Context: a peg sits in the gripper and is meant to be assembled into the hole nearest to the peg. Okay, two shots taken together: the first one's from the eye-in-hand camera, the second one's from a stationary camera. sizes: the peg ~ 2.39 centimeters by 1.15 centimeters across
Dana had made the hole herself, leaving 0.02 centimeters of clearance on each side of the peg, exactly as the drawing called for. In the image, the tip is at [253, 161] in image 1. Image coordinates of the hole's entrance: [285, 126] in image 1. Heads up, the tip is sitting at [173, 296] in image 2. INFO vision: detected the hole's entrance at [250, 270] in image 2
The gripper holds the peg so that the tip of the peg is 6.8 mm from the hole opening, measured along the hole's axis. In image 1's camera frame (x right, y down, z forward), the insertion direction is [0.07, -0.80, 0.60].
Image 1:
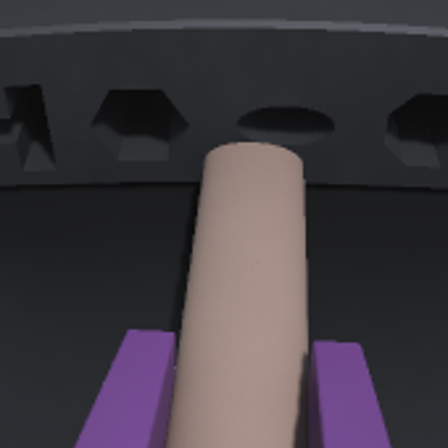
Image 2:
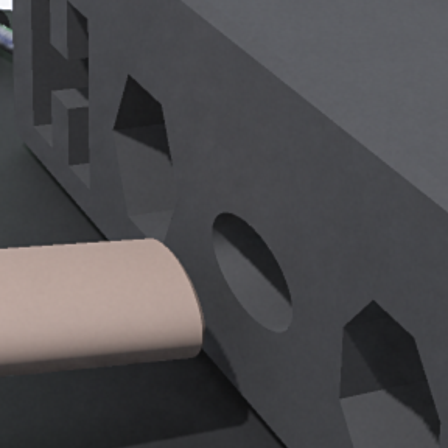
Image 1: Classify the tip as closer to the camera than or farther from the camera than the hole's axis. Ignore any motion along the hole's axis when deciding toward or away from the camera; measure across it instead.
Farther

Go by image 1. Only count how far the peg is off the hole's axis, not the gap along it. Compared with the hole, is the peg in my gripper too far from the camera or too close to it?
It's too far from the camera.

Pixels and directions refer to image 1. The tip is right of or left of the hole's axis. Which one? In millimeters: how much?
8 mm left

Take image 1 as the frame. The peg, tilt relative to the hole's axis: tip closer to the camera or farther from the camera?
Farther

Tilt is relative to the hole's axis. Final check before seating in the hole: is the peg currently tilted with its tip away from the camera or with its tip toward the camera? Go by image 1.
It is tilted with its tip 5° away from the camera.

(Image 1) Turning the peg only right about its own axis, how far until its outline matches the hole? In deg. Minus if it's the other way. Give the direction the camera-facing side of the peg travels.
-1

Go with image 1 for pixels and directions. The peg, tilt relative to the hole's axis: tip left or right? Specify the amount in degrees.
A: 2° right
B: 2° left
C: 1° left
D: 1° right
A

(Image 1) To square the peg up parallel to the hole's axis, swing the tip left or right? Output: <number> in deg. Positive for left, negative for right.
2
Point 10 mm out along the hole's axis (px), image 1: [287, 150]
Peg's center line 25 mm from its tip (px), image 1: [250, 222]
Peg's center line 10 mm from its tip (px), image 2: [96, 303]
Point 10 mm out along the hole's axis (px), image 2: [173, 284]
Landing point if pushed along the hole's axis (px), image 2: [224, 287]
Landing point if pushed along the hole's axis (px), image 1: [253, 144]

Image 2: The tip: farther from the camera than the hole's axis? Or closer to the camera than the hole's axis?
Farther

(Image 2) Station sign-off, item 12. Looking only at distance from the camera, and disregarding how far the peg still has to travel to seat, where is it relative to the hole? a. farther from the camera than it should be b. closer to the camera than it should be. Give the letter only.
a
